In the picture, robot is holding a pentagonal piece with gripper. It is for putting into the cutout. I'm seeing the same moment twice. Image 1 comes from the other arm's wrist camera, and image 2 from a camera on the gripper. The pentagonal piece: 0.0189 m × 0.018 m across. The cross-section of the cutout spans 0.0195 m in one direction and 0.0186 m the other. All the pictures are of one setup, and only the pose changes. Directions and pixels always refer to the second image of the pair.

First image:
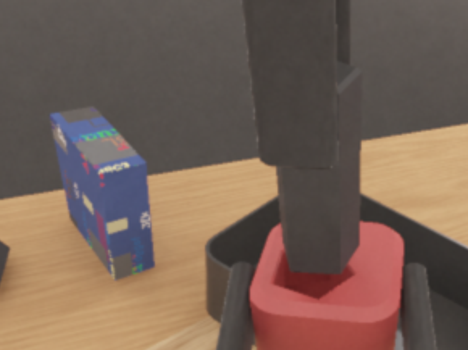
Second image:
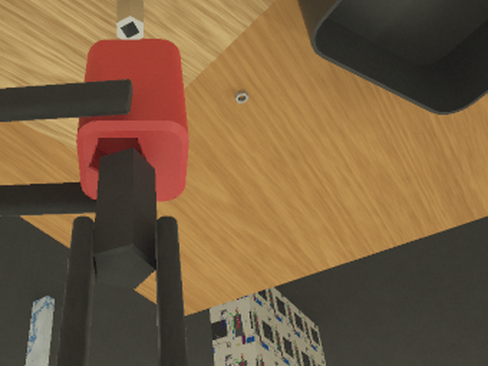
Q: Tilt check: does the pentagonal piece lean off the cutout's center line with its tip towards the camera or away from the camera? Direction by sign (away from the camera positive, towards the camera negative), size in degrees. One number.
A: 1
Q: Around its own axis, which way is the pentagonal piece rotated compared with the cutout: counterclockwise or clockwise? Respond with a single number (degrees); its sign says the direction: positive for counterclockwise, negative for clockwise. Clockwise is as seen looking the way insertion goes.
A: 20
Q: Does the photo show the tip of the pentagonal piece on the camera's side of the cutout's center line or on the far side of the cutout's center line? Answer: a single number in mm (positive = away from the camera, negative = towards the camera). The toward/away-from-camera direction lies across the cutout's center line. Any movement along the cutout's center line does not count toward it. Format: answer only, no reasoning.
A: 2
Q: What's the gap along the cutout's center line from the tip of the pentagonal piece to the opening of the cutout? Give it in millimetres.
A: 3 mm

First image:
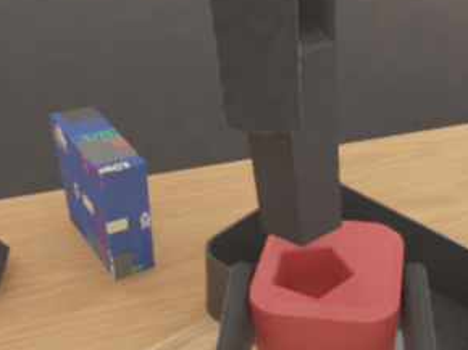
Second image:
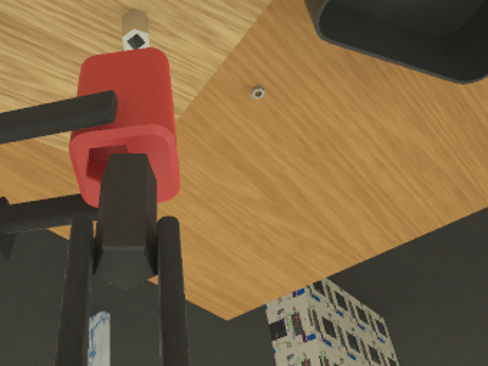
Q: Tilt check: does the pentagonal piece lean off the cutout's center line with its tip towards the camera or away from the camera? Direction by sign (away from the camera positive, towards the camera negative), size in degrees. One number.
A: 2
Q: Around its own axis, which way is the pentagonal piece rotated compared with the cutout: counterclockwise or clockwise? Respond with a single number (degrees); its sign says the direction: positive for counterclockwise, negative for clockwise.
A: -8
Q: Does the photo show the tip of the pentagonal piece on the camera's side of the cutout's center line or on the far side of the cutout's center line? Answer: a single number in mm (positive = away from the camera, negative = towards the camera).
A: -4
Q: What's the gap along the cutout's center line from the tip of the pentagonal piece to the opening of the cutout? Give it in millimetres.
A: 8 mm

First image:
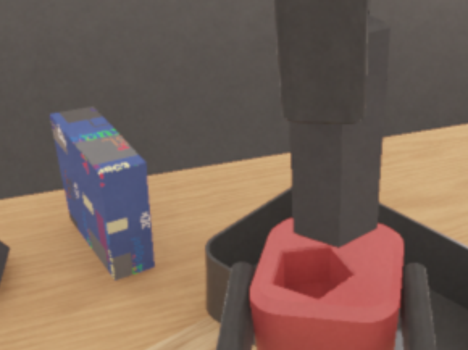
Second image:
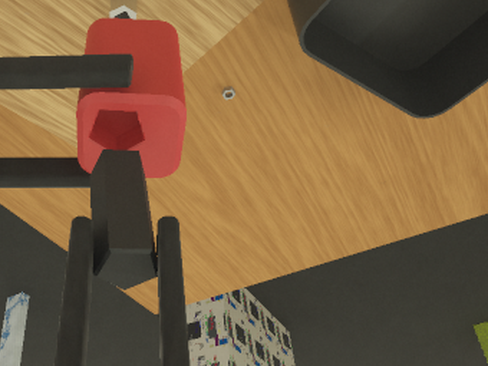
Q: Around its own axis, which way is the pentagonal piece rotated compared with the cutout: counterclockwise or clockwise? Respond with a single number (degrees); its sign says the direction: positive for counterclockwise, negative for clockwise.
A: -4
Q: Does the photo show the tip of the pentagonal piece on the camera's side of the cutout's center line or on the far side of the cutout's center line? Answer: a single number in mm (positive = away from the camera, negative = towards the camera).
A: 5
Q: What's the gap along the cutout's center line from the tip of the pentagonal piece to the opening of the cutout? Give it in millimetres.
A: 12 mm

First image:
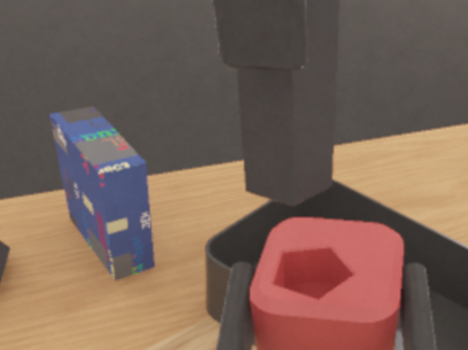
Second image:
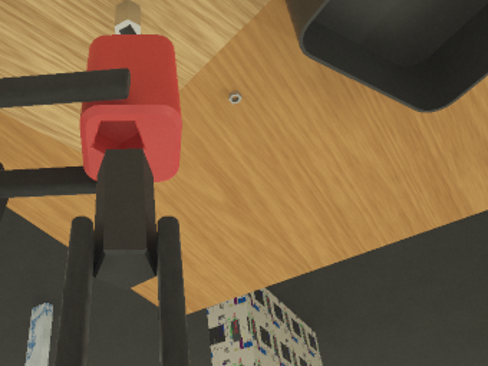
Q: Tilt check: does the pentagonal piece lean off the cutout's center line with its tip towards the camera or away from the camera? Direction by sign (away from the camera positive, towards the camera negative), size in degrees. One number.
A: -2
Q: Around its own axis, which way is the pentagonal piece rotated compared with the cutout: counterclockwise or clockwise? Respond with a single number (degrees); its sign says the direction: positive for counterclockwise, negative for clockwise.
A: 0
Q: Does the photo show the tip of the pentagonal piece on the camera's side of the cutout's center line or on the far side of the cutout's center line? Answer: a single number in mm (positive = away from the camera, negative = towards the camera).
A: -5
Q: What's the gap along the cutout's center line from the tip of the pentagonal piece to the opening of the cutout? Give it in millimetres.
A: 22 mm

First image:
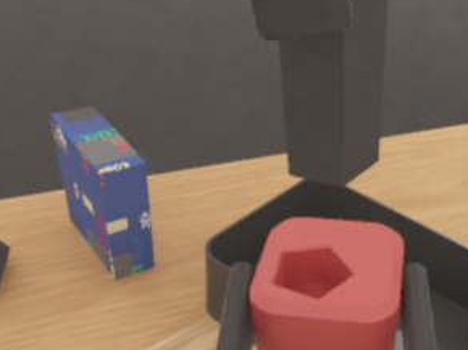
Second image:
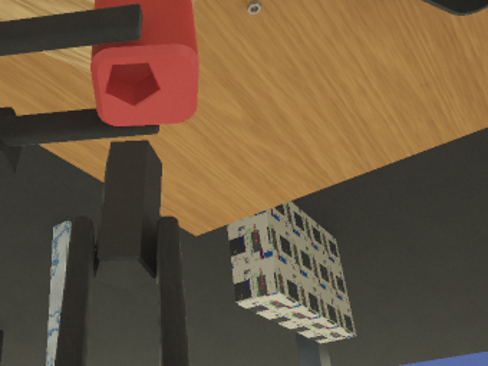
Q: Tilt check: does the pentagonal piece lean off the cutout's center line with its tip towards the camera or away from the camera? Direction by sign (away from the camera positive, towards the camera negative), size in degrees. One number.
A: 0
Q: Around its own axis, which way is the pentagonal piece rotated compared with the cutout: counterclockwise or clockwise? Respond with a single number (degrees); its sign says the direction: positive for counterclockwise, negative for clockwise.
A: 4
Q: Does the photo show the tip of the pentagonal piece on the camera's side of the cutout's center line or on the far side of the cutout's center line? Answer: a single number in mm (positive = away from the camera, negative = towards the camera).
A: 5
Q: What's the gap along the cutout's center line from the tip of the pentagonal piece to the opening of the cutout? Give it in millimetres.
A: 30 mm

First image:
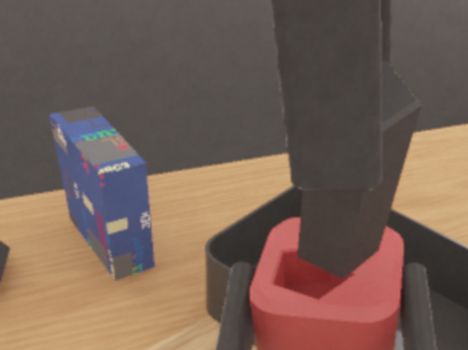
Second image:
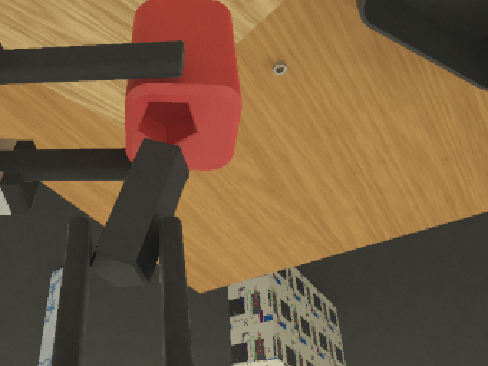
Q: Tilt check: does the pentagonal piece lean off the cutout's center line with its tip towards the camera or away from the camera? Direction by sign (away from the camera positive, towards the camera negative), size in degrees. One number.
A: -8
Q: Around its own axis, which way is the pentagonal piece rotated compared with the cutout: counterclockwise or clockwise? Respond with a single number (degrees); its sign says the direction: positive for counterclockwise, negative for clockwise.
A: 0
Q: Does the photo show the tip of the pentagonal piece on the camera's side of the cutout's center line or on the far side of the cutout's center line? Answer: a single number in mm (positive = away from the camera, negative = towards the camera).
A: 6
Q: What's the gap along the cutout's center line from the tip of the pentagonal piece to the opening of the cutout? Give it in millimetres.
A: 9 mm
